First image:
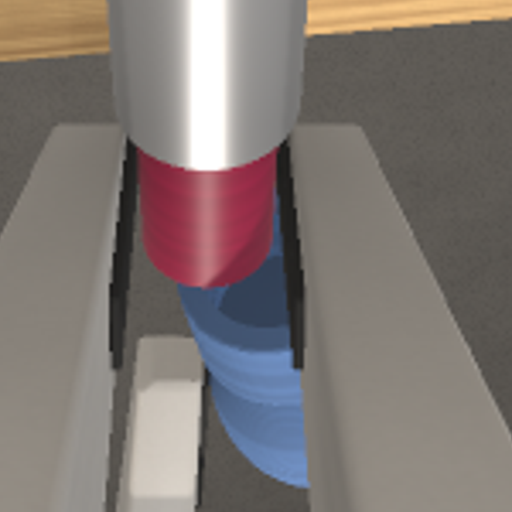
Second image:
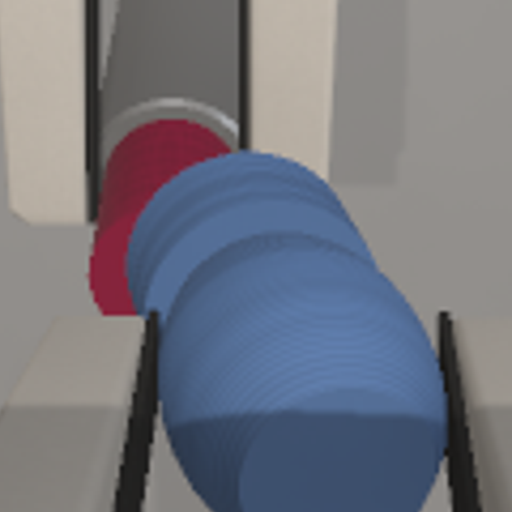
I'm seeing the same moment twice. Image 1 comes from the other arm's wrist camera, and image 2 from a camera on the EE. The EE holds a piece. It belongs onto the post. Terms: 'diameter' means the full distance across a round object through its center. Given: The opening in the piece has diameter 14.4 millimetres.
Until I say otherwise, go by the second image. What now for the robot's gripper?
Swing the piece's rear end 11 degrees to the left, pivoting on its leading end. Move the piece 0.0064 m to the left and 0.0030 m away from the viewer. Then slide it straight on.

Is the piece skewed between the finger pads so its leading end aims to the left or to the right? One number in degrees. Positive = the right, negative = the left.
-13
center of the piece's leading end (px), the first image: [271, 265]
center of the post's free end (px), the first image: [207, 231]
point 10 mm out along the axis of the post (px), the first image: [207, 286]
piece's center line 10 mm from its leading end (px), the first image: [286, 317]
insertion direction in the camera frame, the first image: [0.00, -0.71, -0.70]
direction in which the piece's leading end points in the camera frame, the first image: [-0.19, -0.70, -0.69]
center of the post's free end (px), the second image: [165, 276]
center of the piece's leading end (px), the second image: [239, 257]
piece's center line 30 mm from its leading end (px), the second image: [321, 439]
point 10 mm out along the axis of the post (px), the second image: [160, 330]
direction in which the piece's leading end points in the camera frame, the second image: [-0.22, -0.35, 0.91]
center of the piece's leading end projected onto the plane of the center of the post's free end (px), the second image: [239, 247]
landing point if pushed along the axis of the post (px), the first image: [272, 254]
